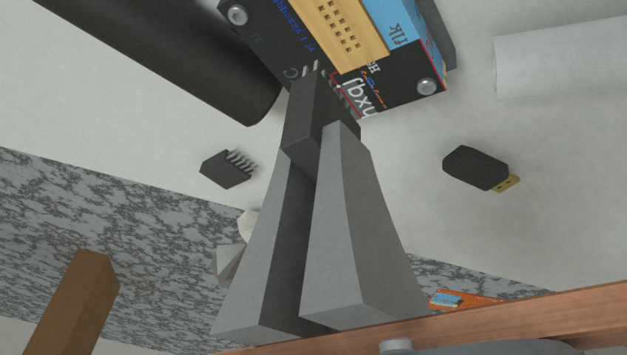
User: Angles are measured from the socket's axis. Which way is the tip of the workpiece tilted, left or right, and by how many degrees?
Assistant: Left, 4 degrees
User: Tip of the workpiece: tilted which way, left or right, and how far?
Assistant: 4° to the left
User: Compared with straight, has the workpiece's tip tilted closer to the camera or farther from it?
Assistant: Farther from the camera.
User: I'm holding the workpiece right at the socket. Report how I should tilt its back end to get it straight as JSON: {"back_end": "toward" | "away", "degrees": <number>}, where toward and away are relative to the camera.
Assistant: {"back_end": "away", "degrees": 7}
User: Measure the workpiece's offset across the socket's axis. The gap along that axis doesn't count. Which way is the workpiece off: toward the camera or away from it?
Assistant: Toward the camera, 2.3 mm.
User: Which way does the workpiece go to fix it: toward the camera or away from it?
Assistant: Away from the camera, 2.3 mm.
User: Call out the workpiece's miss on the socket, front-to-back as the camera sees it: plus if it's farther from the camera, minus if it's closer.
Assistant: -2.3 mm
